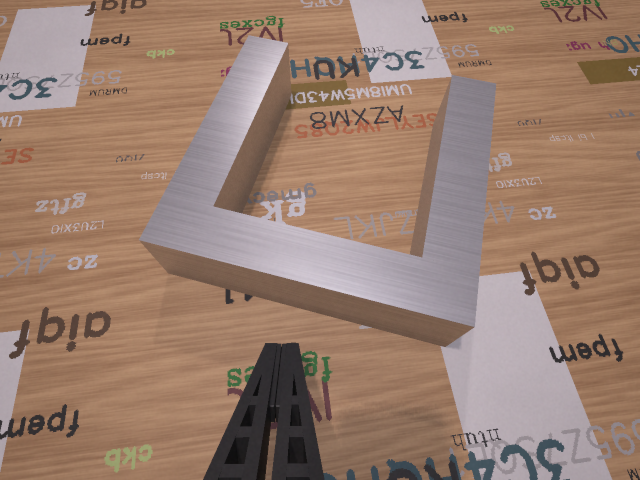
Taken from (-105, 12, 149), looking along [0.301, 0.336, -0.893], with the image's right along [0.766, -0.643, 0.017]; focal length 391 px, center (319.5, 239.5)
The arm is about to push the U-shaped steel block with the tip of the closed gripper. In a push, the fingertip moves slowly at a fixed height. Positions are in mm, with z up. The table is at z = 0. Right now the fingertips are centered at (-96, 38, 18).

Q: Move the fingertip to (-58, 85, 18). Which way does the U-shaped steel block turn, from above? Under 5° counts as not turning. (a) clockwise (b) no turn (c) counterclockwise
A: a
